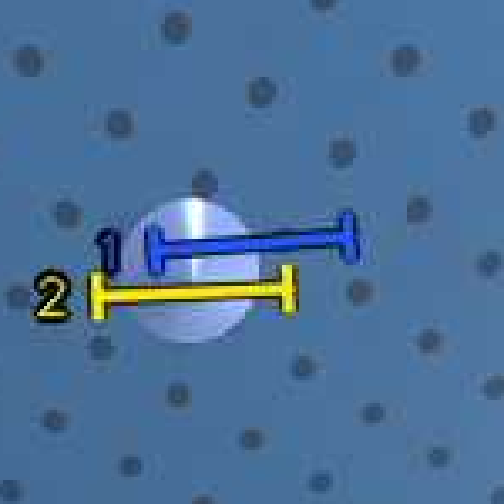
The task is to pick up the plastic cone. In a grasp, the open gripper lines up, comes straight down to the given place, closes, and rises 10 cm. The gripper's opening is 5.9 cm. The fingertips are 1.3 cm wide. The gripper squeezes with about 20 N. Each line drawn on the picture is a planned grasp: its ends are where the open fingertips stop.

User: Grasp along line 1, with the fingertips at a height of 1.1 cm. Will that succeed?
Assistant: No.
